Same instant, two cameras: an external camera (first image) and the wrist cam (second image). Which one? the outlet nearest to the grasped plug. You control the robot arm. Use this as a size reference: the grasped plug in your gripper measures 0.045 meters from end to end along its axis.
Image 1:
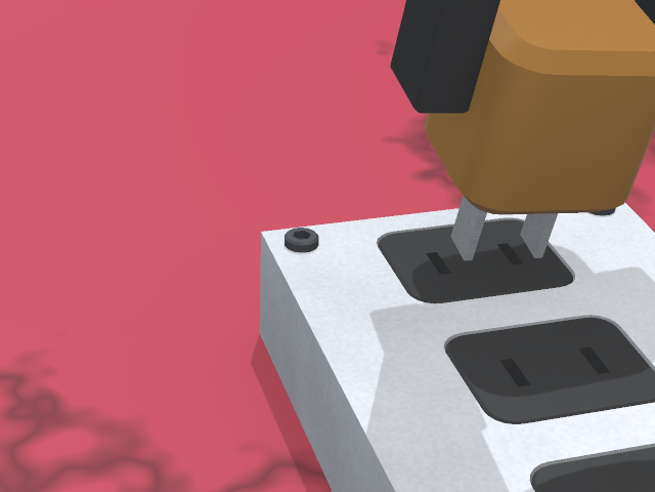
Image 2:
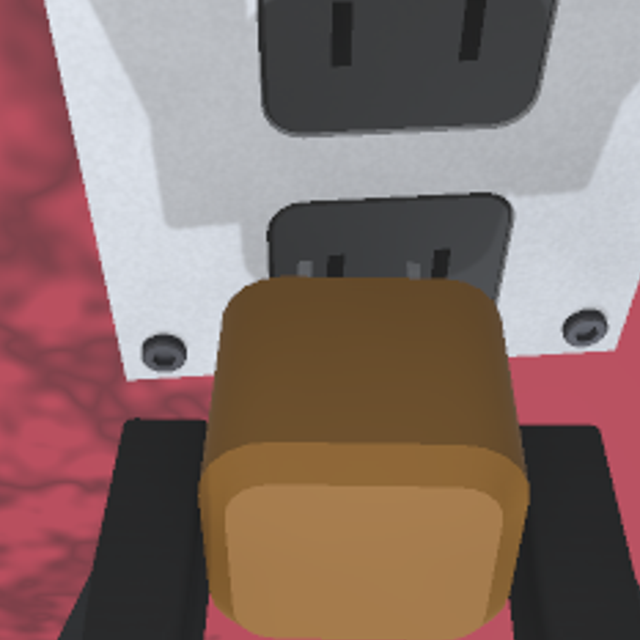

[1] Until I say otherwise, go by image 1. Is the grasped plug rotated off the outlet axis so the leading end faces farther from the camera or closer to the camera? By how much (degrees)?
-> farther, 6°
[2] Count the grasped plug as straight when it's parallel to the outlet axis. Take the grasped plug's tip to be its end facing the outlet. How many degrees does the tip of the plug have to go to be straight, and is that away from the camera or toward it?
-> 6°, toward the camera
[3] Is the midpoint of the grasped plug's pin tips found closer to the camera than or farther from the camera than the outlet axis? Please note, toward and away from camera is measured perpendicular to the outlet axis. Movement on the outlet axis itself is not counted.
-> farther
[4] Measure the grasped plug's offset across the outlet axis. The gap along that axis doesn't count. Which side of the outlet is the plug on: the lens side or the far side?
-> the far side
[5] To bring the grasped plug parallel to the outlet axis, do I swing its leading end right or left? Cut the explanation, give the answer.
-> right
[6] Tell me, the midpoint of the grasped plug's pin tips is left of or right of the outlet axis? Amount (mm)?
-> right, 3.3 mm
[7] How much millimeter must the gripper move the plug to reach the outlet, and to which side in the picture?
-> 3.3 mm to the left
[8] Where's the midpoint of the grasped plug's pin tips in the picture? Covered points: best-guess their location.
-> [496, 248]
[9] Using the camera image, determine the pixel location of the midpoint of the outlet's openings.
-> [474, 258]
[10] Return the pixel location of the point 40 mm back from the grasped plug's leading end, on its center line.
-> [564, 38]
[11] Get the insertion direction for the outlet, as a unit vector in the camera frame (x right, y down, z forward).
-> [-0.04, 0.86, 0.51]
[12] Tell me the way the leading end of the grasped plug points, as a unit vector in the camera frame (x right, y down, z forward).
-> [-0.19, 0.78, 0.60]
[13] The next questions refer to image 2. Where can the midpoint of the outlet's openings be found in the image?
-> [387, 273]
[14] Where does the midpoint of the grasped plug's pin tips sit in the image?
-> [358, 282]
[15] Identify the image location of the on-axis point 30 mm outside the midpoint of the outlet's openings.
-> [423, 474]
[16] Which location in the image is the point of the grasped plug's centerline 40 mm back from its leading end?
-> [360, 532]
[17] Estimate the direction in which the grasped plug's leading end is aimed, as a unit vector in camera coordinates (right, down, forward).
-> [0.02, -0.72, 0.69]
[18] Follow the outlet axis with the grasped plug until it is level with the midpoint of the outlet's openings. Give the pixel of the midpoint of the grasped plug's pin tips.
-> [357, 275]
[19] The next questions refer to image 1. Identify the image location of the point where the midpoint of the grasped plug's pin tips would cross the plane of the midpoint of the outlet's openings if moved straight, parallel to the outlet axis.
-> [495, 255]
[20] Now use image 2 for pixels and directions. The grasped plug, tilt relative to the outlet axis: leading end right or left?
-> right
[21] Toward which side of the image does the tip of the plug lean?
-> Right
